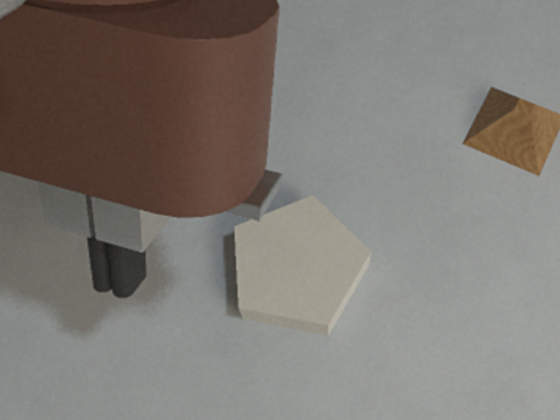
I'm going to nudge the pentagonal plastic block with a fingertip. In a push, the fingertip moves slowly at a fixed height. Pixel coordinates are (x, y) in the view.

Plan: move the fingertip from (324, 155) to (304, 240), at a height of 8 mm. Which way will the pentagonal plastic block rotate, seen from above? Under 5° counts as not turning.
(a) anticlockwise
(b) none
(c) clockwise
b
